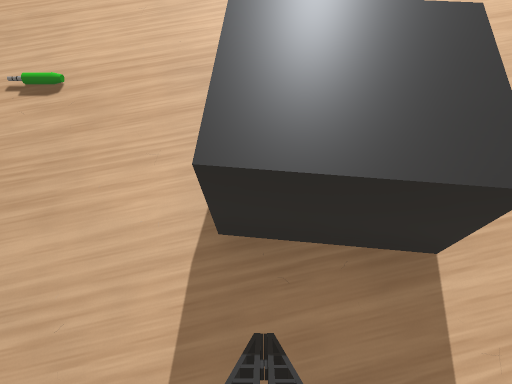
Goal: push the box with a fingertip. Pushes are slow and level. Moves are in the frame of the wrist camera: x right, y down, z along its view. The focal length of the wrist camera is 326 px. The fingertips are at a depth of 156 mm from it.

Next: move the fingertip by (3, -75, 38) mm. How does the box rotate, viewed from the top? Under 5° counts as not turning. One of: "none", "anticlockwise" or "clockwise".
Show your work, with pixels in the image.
The push goes from (263, 338) to (267, 183).
In the image, it goes mostly up.
The center of mass is at (338, 129). Projected to the push's height, it's at (331, 149).
The push's line passes left of the center of mass.
Pushing up, left of the center of mass, turns it clockwise.
Answer: clockwise
